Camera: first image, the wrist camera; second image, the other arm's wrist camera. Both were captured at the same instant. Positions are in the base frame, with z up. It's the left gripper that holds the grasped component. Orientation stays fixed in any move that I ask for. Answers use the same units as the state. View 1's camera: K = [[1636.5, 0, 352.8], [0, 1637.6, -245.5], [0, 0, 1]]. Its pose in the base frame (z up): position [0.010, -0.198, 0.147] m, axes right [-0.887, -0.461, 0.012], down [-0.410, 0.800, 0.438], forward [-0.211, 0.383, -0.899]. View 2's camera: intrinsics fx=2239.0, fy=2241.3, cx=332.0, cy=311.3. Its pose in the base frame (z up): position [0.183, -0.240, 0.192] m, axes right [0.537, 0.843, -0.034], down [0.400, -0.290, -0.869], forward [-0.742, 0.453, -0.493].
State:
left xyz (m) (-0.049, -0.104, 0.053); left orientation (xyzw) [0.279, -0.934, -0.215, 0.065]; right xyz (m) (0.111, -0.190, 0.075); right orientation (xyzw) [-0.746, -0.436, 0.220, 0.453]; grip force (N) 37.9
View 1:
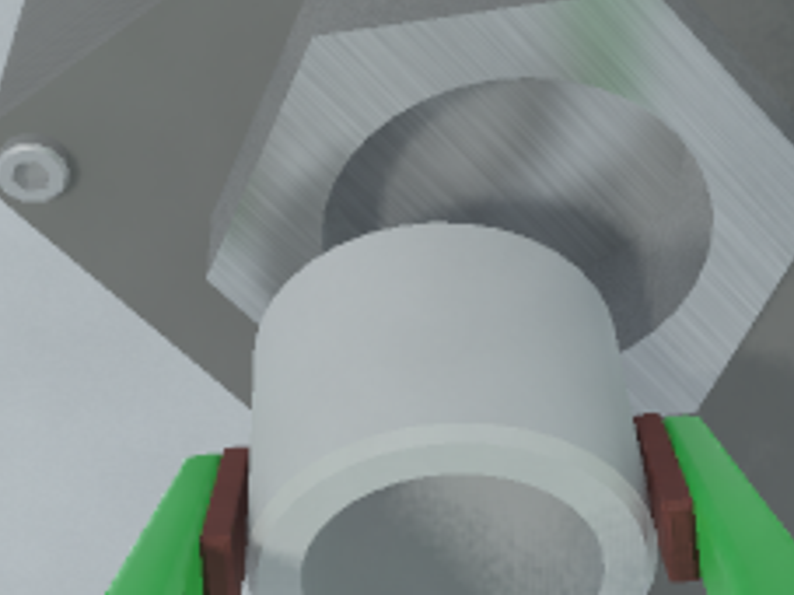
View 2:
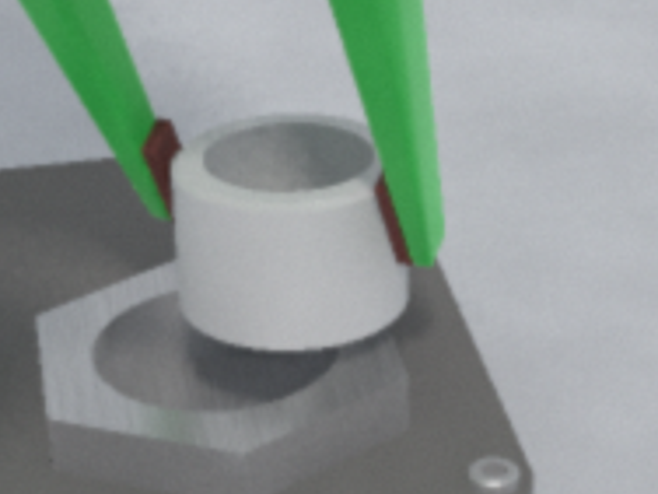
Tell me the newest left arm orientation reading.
[0.279, -0.934, -0.215, 0.065]
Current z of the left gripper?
0.053
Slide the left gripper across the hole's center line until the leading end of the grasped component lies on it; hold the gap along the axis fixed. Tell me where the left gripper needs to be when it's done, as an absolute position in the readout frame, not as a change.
(-0.051, -0.115, 0.053)
